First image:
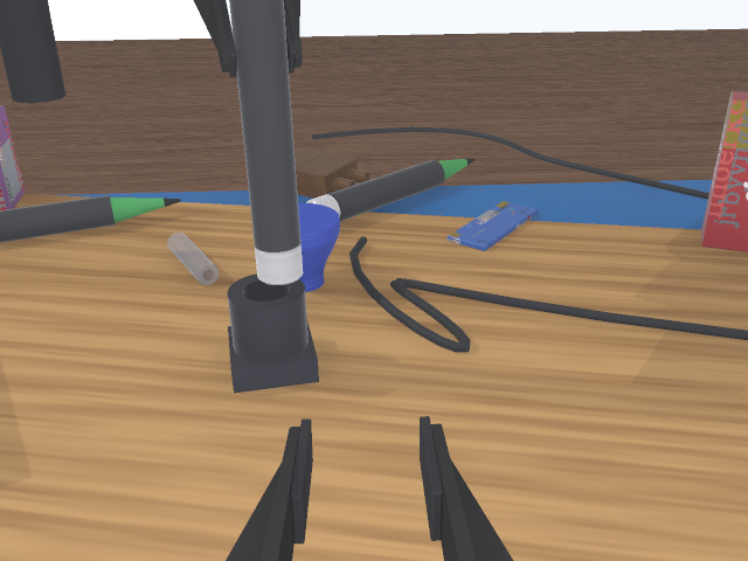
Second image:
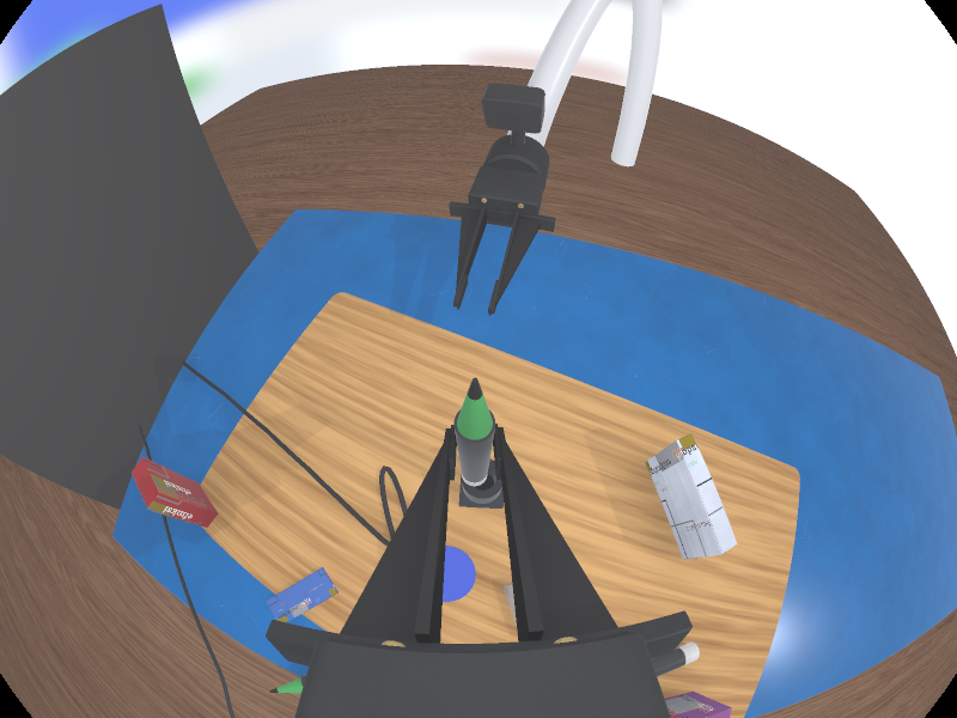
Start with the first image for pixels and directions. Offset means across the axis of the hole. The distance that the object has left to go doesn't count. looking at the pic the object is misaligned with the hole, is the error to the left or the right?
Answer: to the right

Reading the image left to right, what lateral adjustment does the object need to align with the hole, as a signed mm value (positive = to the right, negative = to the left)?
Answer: -5.6 mm
